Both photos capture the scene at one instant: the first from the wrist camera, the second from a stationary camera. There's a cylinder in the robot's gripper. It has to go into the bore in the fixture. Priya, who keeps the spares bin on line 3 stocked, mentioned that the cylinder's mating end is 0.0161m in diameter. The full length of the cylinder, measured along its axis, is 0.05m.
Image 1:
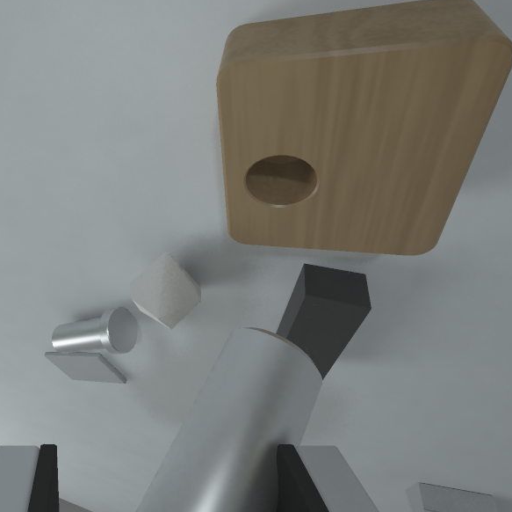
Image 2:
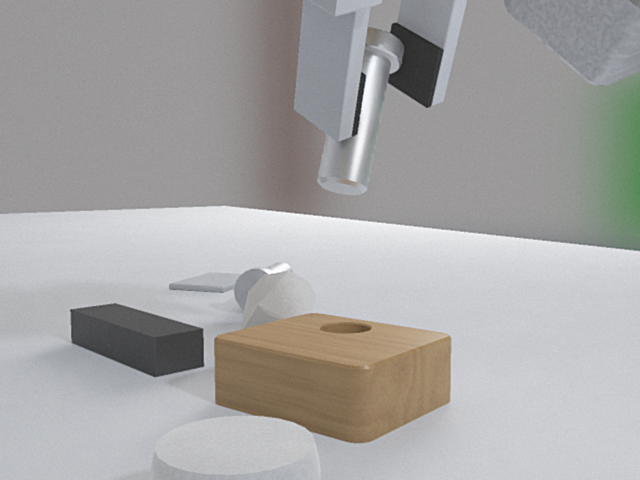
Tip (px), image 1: (275, 353)
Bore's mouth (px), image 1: (280, 182)
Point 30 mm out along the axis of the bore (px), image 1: (278, 281)
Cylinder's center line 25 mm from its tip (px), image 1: (211, 495)
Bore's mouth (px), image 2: (345, 327)
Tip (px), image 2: (341, 188)
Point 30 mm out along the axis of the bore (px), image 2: (345, 234)
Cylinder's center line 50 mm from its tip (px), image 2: (370, 43)
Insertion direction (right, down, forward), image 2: [0.00, 1.00, 0.10]
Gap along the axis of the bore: 44 mm
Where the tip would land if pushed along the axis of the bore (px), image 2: (341, 326)
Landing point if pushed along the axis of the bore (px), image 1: (278, 188)

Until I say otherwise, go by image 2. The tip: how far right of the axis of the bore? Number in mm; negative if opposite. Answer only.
-1

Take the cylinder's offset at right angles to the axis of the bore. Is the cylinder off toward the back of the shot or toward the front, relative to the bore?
Toward the back

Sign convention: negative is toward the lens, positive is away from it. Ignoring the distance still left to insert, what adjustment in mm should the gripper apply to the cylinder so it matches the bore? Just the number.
-1

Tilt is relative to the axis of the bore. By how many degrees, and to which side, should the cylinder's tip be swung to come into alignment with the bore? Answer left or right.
11 degrees, right

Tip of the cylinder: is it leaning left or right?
Left.

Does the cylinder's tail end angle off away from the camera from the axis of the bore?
Yes

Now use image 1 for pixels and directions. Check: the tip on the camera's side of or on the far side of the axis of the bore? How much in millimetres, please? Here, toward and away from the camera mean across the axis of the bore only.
Far side, 2 mm

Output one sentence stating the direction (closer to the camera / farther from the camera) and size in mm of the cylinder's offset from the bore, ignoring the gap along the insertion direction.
The cylinder is 2 mm farther from the camera.
